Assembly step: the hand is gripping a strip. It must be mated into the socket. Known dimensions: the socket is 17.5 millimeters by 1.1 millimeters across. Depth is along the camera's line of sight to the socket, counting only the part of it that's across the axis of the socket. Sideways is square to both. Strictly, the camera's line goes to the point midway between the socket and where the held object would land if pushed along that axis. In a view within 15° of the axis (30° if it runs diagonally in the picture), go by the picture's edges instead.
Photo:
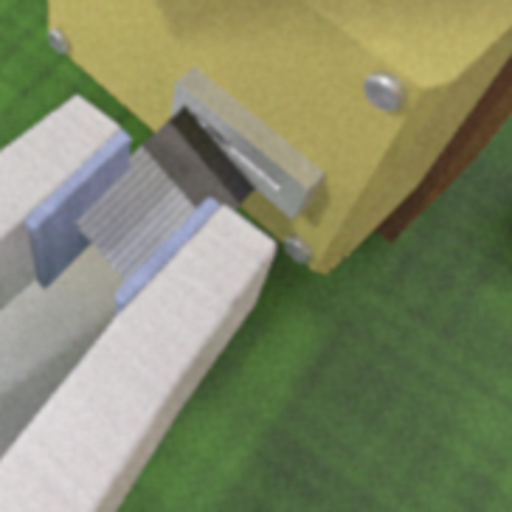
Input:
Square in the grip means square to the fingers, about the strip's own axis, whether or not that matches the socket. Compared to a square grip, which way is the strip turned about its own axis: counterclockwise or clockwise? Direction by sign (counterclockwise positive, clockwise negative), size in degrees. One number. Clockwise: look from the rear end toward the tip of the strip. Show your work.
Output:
Across its tip, its midline runs from (185, 105) to (254, 188)
Square in the fingers, that would run from (177, 116) to (264, 178)
So it's rolled about 30° clockwise
=> -30

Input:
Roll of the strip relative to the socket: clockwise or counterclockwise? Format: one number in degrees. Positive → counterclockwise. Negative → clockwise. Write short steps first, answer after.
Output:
Across its tip, its midline runs from (185, 105) to (254, 188)
Matched to the socket, that would run from (177, 115) to (264, 179)
So it's rolled about 28° clockwise
=> -28

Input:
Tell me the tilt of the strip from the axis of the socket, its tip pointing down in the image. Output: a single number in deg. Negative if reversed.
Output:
-4

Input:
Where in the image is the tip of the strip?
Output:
(220, 146)

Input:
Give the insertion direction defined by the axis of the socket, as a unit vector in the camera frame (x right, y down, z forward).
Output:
[0.74, -0.59, 0.33]

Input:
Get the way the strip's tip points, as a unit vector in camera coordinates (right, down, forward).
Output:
[0.69, -0.64, 0.34]

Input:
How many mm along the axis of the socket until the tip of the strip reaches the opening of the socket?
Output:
1.9 mm

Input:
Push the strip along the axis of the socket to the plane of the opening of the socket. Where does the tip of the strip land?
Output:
(228, 139)

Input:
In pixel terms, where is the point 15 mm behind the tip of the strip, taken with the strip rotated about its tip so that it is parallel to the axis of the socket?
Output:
(151, 205)
